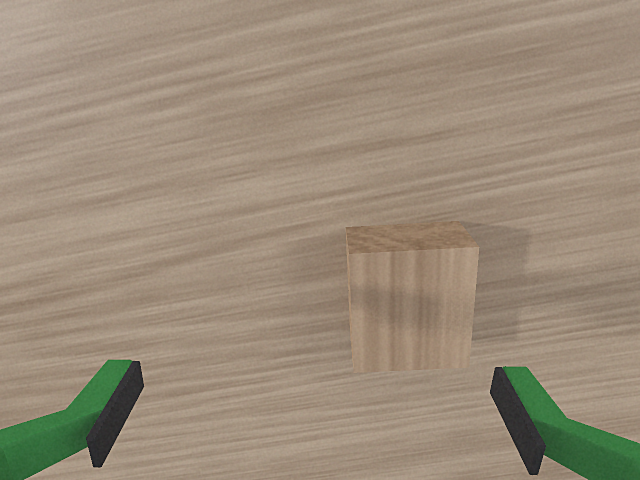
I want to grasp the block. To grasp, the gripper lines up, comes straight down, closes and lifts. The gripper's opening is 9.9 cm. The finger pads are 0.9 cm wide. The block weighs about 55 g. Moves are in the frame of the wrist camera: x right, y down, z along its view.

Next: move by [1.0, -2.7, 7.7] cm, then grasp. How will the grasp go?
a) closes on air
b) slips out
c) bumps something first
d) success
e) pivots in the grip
c

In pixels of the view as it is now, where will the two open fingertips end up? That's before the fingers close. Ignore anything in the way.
[232, 264] and [449, 268]

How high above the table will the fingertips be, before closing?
1.0 cm

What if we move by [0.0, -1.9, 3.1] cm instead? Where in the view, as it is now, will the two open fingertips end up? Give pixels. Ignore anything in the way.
[176, 294] and [456, 299]

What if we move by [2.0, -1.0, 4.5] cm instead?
[240, 312] and [498, 317]

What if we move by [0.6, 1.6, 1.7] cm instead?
[183, 406] and [491, 411]

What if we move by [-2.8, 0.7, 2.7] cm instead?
[91, 371] and [379, 376]

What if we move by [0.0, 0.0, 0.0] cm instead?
[141, 373] and [490, 379]

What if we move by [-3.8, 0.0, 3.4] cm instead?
[73, 345] and [349, 350]

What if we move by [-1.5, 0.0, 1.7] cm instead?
[118, 357] and [425, 362]
